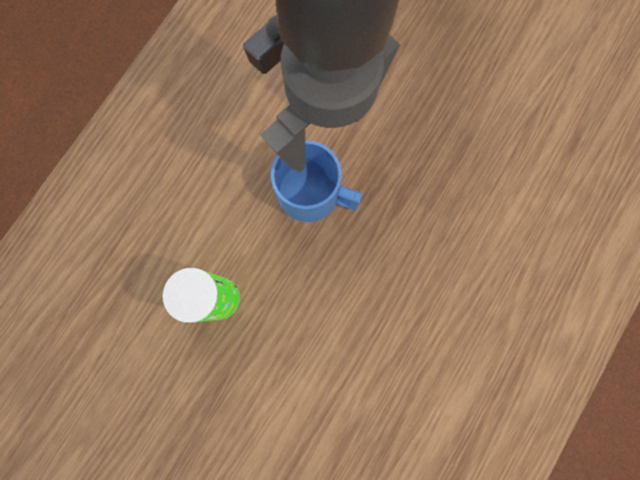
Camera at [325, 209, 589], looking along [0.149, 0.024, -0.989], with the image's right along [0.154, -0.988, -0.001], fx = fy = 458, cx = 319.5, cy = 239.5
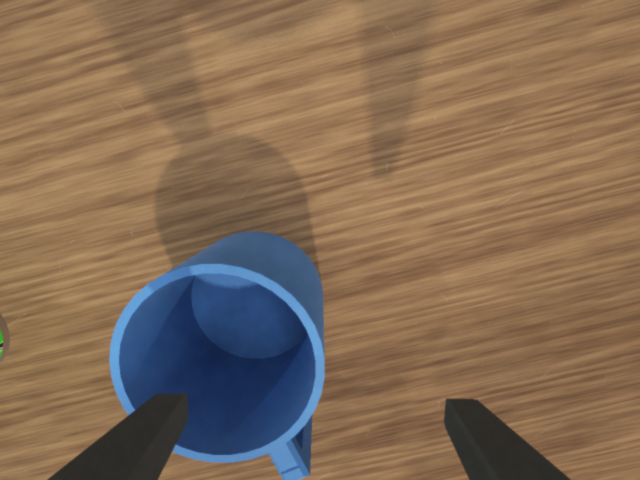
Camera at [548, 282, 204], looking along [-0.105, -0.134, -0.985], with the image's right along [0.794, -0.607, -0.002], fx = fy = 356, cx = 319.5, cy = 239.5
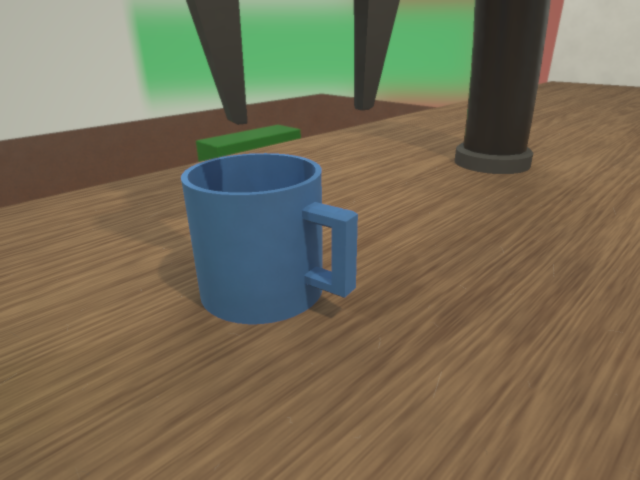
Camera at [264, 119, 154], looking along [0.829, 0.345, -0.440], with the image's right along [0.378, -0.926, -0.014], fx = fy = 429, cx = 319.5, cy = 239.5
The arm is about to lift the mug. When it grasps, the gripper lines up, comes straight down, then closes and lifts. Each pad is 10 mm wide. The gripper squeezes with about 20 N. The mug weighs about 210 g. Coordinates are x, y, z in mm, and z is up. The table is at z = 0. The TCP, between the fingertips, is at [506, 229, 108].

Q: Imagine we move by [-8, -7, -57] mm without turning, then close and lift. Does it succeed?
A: Yes
